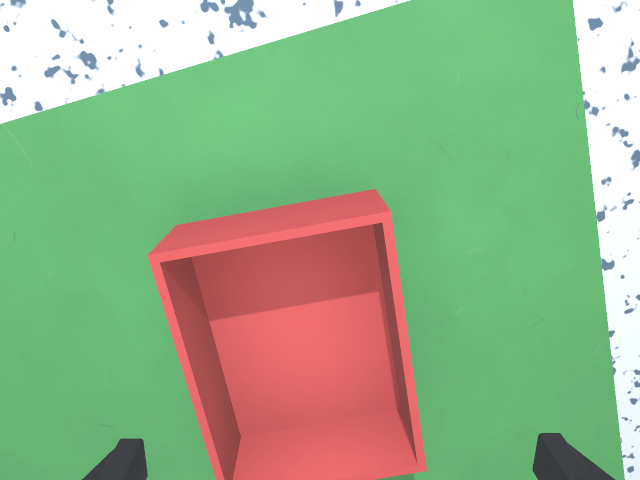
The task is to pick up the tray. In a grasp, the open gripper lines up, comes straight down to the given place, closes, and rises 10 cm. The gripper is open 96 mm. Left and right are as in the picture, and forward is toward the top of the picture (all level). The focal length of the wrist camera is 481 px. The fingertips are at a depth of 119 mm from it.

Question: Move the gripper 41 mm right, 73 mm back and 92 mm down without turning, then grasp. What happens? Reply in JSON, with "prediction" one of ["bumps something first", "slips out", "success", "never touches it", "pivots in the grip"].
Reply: {"prediction": "success"}

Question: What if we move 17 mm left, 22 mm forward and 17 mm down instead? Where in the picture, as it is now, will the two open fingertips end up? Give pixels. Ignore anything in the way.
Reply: (91, 341) and (454, 339)

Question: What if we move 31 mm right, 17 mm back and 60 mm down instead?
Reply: (286, 375) and (537, 373)

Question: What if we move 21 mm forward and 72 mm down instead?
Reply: (201, 271) and (456, 270)

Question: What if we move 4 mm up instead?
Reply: (140, 469) and (542, 463)
